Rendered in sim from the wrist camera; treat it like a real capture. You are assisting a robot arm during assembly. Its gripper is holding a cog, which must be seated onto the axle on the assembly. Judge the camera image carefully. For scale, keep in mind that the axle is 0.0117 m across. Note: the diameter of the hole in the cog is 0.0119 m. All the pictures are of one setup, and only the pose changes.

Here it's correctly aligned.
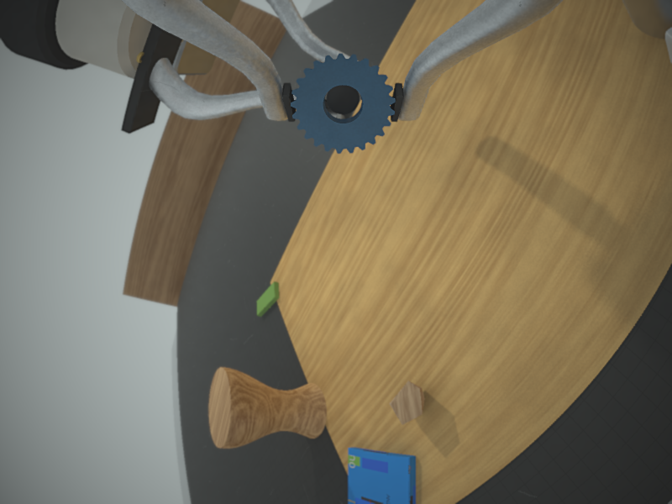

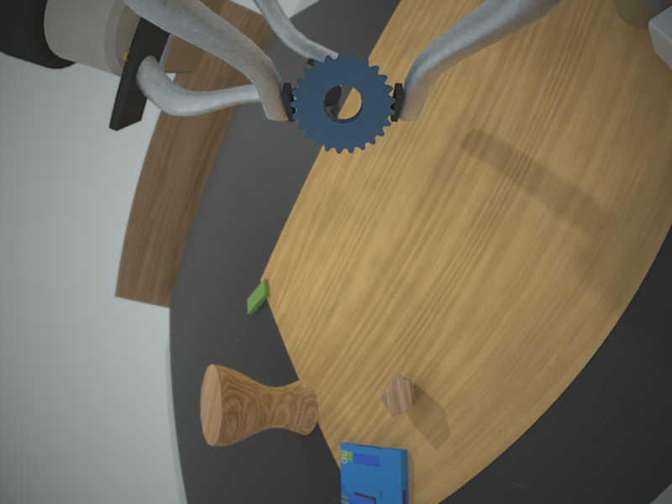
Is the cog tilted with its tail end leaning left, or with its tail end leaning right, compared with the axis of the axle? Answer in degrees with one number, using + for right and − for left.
-2
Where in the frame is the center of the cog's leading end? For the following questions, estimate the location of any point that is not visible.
(343, 101)

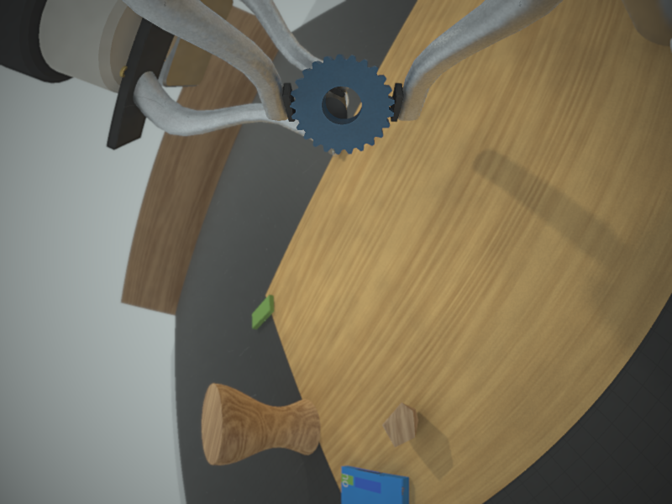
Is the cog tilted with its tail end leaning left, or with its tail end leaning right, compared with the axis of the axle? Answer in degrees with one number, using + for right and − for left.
-4
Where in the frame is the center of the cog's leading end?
(343, 101)

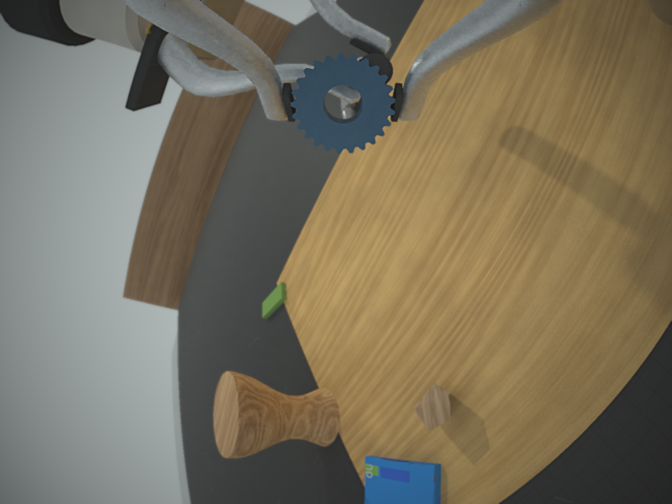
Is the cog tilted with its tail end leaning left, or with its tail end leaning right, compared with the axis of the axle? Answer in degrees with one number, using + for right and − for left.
0
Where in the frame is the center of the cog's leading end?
(343, 101)

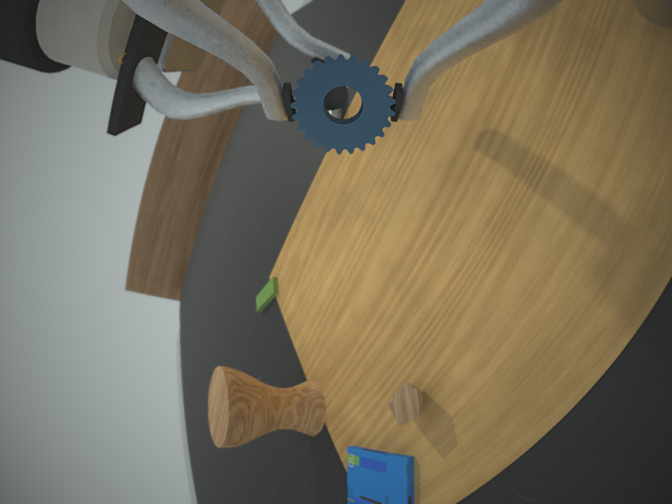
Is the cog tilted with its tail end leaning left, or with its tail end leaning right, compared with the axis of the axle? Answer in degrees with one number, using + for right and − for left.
0
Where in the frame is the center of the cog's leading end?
(343, 101)

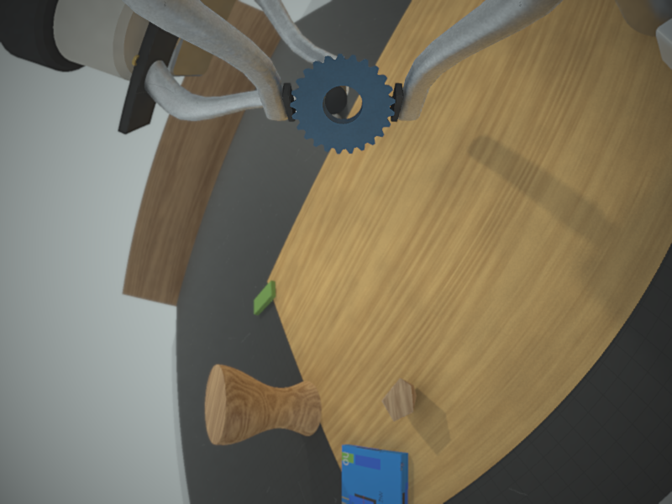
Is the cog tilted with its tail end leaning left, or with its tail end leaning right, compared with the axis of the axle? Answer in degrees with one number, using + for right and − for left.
-2
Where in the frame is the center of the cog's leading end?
(343, 101)

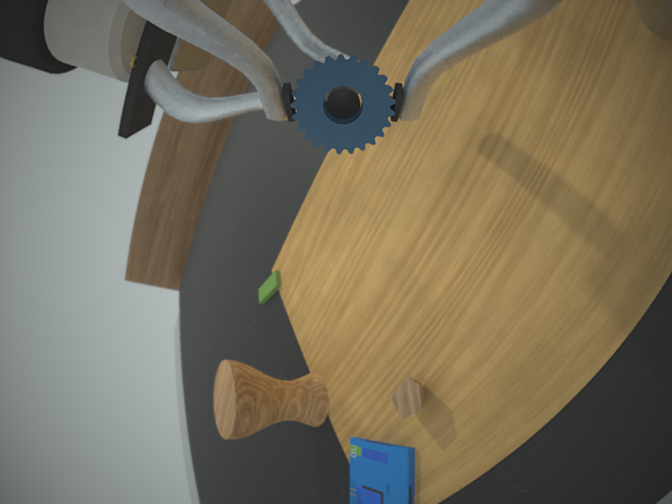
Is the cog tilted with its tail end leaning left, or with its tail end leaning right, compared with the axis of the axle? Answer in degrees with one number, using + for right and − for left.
0
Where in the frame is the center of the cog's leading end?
(343, 101)

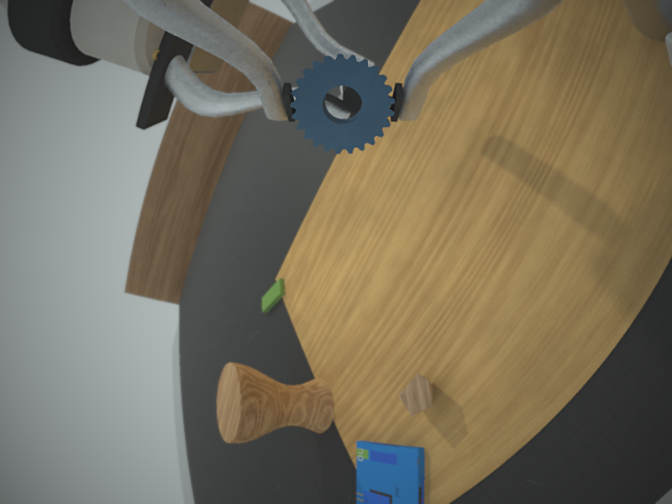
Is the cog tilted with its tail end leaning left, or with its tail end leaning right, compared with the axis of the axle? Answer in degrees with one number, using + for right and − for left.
-2
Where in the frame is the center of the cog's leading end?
(343, 101)
